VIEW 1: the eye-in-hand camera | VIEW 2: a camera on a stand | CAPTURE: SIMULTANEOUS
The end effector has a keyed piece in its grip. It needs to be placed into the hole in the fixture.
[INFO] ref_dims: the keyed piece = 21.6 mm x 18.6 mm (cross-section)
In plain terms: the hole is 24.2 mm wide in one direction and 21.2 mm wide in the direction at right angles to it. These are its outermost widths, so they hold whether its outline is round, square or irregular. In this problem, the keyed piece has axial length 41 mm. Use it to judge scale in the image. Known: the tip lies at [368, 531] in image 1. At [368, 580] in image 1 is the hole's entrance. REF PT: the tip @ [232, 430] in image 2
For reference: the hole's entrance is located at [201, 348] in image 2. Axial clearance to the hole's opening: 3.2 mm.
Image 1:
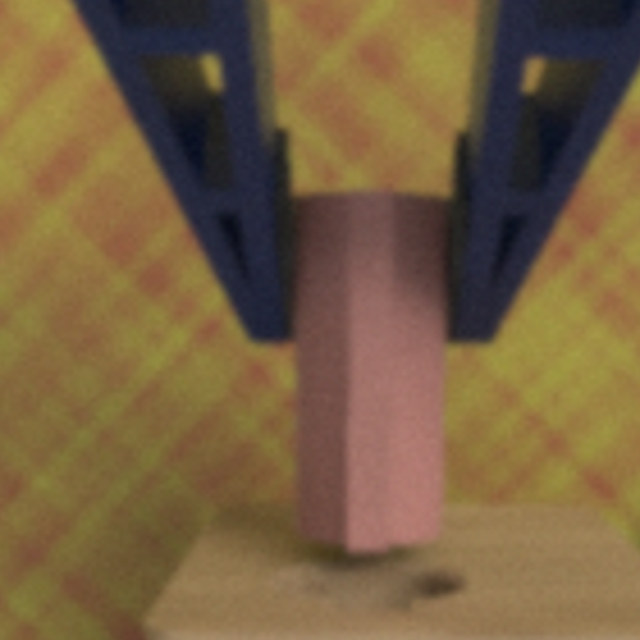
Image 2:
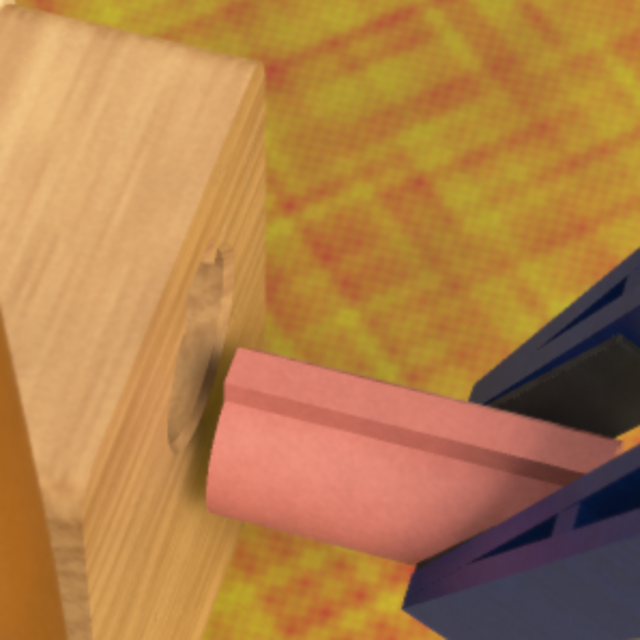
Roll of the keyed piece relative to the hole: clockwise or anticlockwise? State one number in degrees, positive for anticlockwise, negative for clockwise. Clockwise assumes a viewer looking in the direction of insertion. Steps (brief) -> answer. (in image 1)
Across its tip, its midline runs from [295, 530] to [441, 531]
Matched to the hole, that would run from [295, 530] to [441, 531]
So it's rolled about 0°
So: 0

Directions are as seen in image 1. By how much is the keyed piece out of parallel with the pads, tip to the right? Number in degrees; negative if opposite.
0

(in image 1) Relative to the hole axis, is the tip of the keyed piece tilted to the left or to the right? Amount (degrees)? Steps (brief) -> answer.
Tip at [368, 531]
30 mm back along its center line: [370, 291]
If it were straight, that would be at [370, 291]
The difference has a component of 0.5 px to the right
At about 8.1 px/mm, that's 0.5 / 8.1 = 0.1 mm
Its tail end leans asin(0.1 / 30) = 0° that way
So: 0°

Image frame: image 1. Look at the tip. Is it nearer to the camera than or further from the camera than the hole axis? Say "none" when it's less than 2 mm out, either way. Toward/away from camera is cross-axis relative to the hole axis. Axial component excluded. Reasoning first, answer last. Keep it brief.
Image 1: tip at [368, 531], hole at [368, 580]
Image 2: tip at [232, 430], hole at [201, 348]
Let g be the gap along the axis, d the offset away from image 1's camera, and s the offset to the right in image 1
s ≈ 0.0 mm
In image 1 it looks 6.2 mm out along the axis: 0.98 g + 0.22 d = 6.2
In image 2 it looks 7.9 mm across the axis (down is positive): 0.57 d + 0.82 s = 7.9
Solving: g = 3.2 mm, d = 13.9 mm
So: further

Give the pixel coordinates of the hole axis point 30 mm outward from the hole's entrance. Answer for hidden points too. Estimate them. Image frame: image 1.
[370, 320]

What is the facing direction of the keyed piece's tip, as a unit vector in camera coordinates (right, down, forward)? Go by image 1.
[-0.01, 0.99, 0.13]

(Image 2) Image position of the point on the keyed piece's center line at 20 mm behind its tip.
[409, 475]

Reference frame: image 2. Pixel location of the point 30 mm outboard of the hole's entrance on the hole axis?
[477, 416]

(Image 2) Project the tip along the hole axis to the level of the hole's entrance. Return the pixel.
[203, 423]

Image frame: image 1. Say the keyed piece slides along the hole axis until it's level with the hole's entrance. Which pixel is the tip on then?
[368, 556]
